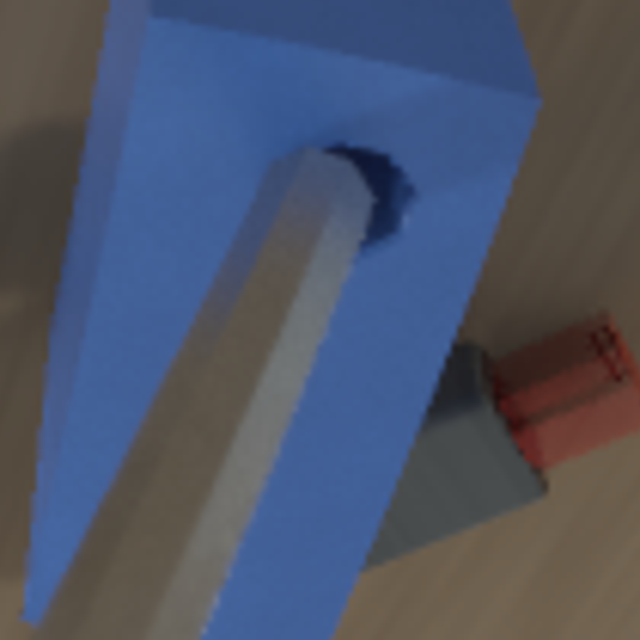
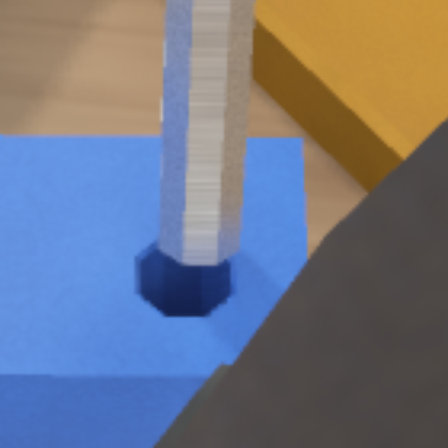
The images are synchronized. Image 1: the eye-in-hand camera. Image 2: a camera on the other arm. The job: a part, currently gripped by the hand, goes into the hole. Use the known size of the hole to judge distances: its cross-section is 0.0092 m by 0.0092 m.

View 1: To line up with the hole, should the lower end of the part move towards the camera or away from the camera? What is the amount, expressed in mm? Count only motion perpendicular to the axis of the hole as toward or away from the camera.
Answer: Away, 2.2 mm
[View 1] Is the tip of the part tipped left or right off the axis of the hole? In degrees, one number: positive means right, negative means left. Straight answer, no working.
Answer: 15.1
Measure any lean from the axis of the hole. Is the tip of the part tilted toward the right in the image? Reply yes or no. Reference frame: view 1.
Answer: yes
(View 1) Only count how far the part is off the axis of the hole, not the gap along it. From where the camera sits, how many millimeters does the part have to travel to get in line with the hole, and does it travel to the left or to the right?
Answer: 2.2 mm, to the right
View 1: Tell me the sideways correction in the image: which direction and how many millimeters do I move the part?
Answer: Right, 2.2 mm
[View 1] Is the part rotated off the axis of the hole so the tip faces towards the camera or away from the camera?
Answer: Away
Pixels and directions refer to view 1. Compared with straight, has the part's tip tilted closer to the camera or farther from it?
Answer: Farther from the camera.
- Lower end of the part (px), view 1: [317, 198]
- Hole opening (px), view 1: [347, 203]
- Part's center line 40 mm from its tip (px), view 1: [163, 542]
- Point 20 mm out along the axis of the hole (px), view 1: [368, 375]
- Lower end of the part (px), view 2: [198, 239]
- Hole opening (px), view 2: [185, 275]
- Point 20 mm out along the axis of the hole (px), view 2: [190, 154]
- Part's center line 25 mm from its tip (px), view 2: [208, 27]
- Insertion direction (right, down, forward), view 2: [-0.02, 0.55, 0.83]
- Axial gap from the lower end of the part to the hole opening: 2.3 mm
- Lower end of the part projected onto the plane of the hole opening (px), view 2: [198, 252]
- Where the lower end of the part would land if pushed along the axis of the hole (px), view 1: [315, 181]
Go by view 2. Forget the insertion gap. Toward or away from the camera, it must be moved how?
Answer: Toward the camera
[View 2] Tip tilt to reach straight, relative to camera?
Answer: 16.4° away from the camera.
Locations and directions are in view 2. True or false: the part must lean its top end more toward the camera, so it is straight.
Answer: True
